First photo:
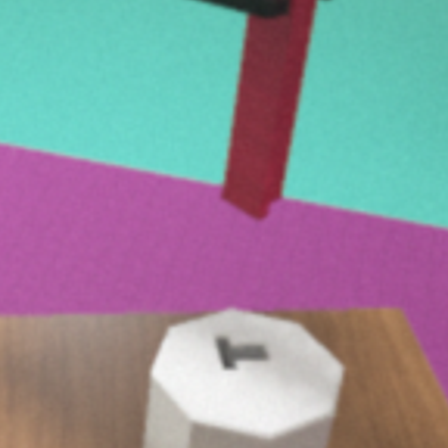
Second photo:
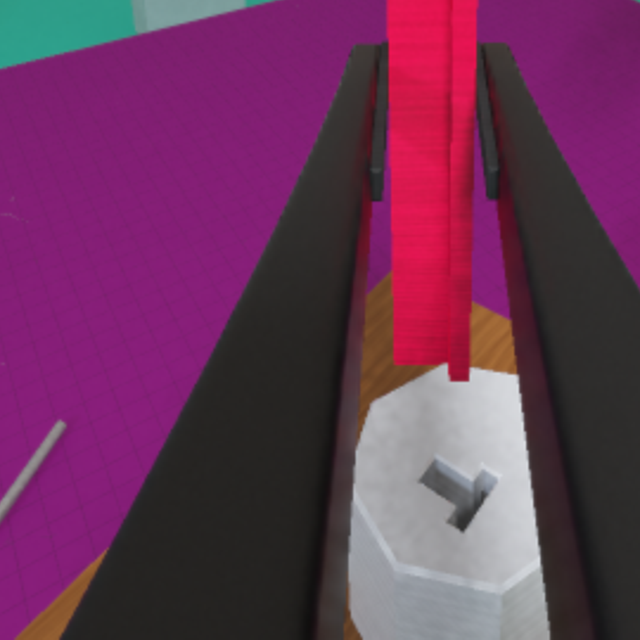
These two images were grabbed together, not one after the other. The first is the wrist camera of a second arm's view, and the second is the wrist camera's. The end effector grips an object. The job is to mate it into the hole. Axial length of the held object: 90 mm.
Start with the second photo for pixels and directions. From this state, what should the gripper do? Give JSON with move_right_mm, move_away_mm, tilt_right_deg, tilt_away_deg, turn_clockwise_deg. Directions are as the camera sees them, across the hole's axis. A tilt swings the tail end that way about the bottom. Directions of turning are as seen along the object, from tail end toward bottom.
{"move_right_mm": 4.7, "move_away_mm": 7.8, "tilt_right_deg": 0, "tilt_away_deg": 0, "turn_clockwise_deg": 36}
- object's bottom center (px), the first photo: (256, 201)
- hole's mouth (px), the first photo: (243, 351)
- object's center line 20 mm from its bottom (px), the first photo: (267, 134)
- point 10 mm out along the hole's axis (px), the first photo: (248, 323)
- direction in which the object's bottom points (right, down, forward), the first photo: [-0.06, 0.79, 0.61]
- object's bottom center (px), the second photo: (431, 351)
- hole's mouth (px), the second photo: (453, 484)
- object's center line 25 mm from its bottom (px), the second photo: (431, 239)
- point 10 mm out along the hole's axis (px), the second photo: (454, 449)
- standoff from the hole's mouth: 43.9 mm
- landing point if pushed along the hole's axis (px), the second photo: (430, 521)
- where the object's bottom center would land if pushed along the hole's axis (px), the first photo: (235, 331)
